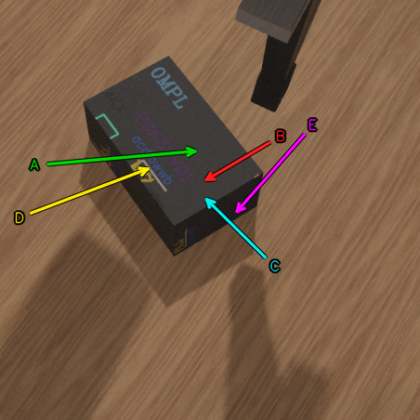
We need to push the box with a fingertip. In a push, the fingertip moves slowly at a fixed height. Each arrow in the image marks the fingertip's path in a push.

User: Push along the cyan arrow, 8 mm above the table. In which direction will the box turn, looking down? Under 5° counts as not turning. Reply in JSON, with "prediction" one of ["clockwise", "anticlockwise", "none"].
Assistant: {"prediction": "none"}
